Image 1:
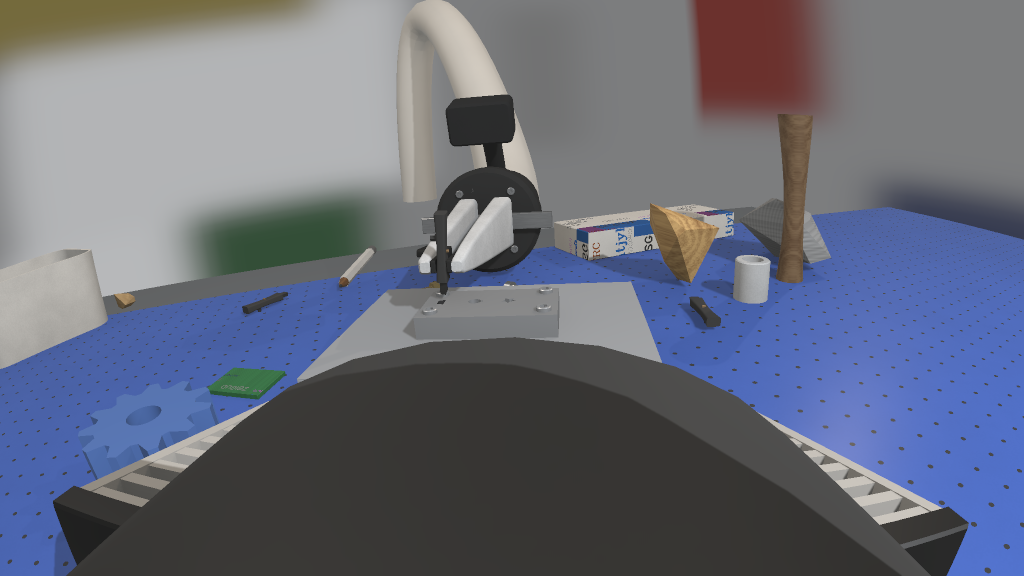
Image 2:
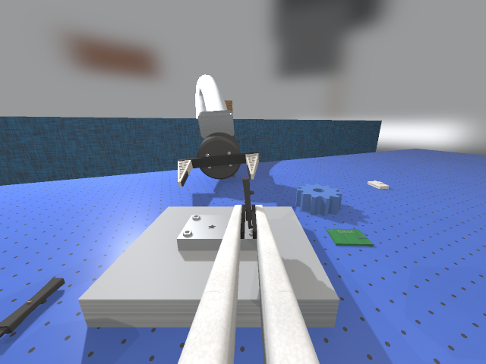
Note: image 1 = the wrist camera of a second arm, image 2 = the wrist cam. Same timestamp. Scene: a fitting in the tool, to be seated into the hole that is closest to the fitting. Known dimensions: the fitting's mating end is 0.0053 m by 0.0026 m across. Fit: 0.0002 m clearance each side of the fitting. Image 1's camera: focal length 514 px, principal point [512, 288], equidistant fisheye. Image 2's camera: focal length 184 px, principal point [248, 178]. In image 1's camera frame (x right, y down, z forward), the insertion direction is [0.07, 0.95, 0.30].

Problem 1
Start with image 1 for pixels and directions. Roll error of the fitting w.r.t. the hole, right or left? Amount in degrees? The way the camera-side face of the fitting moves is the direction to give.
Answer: Can't tell exactly from this view: somewhere between 10° left and 28° right. A closer look or another angle would help.
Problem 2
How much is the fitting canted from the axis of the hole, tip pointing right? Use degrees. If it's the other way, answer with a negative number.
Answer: -3
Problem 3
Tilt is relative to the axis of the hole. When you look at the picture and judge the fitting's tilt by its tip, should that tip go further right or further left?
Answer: The tip should go further right.
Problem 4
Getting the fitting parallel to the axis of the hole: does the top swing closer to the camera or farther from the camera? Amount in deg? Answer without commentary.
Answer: 6° farther
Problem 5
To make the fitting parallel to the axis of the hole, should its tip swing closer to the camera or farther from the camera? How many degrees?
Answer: 6° closer
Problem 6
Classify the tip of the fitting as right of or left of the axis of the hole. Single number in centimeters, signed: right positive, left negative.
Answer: 0.17
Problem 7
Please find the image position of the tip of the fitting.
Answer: [443, 292]
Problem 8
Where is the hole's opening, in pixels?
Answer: [441, 302]
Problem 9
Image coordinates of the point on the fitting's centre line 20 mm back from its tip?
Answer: [441, 248]
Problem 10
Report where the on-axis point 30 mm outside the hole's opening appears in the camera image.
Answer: [433, 233]
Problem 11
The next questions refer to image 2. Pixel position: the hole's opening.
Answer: [250, 226]
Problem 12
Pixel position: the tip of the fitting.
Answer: [249, 226]
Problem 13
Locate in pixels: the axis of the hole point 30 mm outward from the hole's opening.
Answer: [250, 189]
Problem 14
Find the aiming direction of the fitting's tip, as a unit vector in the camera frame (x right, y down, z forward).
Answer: [0.08, 0.98, 0.20]
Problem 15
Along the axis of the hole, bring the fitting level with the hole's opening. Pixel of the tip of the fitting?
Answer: [249, 229]
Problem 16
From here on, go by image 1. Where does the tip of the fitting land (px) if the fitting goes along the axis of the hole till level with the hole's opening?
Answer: [444, 299]
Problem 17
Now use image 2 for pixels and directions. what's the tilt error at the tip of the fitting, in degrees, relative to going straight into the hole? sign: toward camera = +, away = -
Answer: +5°
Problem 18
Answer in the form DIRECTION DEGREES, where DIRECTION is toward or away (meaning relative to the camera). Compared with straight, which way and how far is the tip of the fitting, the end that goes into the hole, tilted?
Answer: toward 5
